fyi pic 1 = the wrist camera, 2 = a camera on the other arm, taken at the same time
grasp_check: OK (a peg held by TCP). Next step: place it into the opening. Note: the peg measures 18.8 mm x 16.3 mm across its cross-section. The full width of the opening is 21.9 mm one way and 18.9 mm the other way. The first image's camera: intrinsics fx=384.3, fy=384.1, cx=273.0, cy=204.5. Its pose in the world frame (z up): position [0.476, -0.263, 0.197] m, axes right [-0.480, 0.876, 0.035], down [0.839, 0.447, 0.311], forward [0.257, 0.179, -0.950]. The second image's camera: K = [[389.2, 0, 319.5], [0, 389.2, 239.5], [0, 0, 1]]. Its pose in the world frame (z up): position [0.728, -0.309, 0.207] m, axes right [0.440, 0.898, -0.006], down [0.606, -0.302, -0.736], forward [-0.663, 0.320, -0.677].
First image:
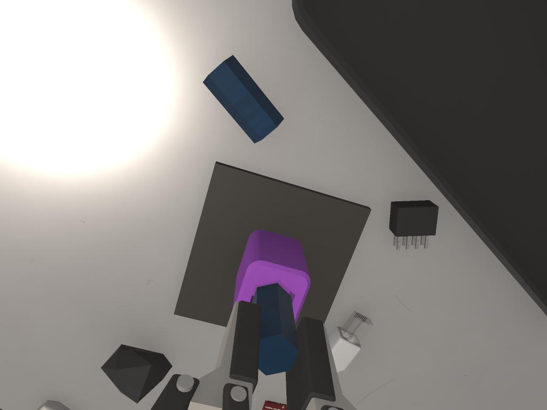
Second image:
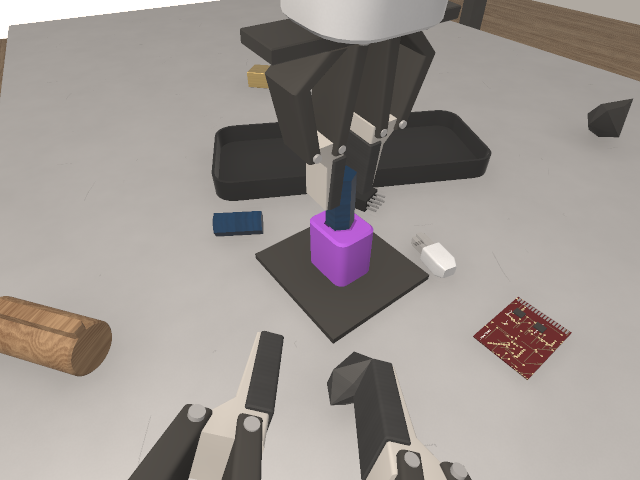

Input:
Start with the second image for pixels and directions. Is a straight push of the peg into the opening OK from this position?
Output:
Yes. It's lined up and straight, so slide it straight in.
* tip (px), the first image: [271, 300]
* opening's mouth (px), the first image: [272, 300]
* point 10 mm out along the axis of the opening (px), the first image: [272, 312]
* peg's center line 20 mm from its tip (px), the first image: [272, 326]
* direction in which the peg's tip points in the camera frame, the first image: [-0.03, -0.31, 0.95]
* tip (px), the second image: [339, 222]
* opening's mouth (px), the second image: [340, 221]
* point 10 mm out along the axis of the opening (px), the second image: [340, 209]
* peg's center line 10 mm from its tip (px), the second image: [340, 209]
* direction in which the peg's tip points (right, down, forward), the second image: [0.01, 0.74, 0.68]
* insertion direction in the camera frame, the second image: [0.01, 0.74, 0.68]
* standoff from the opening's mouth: 0.2 mm
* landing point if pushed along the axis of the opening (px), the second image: [339, 222]
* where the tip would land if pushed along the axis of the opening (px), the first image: [271, 300]
